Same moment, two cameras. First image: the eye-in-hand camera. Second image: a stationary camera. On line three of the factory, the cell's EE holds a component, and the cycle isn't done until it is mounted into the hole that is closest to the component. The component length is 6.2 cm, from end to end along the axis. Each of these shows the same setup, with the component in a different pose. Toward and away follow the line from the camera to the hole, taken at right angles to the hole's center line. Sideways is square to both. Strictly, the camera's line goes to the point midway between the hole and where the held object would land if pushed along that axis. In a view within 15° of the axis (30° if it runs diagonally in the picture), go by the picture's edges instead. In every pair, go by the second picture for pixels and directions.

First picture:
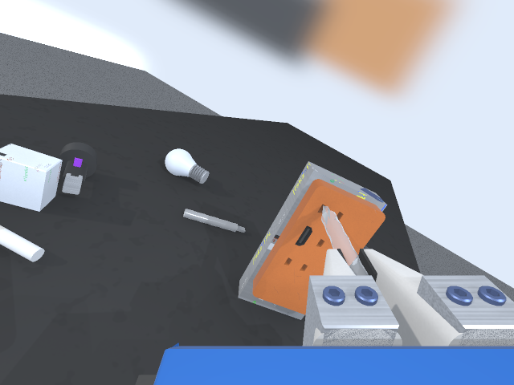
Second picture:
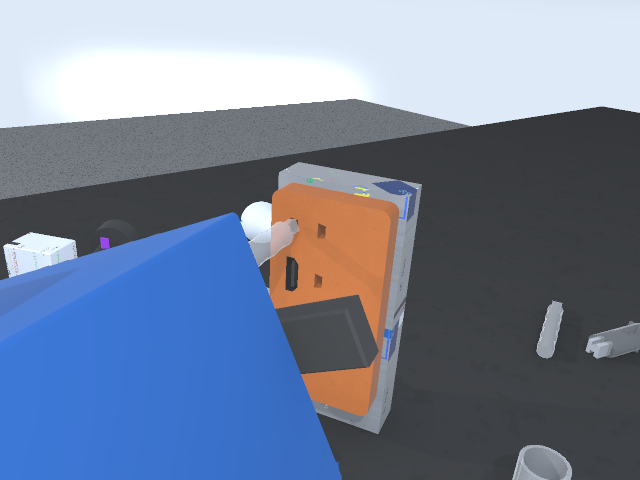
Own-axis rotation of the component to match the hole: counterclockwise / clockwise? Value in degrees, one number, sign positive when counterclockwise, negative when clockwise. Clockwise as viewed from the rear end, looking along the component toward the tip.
-25
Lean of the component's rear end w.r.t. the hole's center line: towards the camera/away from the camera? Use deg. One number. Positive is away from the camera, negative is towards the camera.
0
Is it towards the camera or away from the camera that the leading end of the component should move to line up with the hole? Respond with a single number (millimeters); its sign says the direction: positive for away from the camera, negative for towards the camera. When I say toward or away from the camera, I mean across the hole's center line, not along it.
1.2
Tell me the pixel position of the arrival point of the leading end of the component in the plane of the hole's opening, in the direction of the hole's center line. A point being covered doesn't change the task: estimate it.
[296, 223]

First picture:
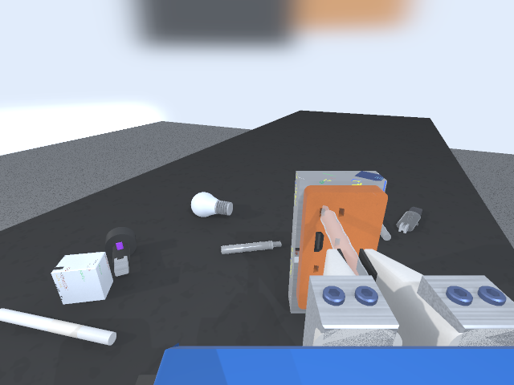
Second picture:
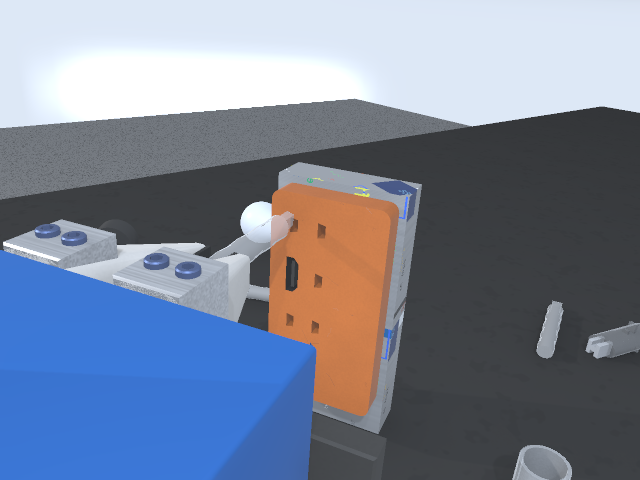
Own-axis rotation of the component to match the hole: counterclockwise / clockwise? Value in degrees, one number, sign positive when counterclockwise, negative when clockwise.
6
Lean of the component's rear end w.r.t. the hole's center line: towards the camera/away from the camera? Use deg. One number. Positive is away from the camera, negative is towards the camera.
0
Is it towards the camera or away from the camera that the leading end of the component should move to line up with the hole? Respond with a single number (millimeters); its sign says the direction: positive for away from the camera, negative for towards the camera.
2.6
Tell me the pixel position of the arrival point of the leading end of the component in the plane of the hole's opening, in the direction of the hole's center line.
[294, 215]
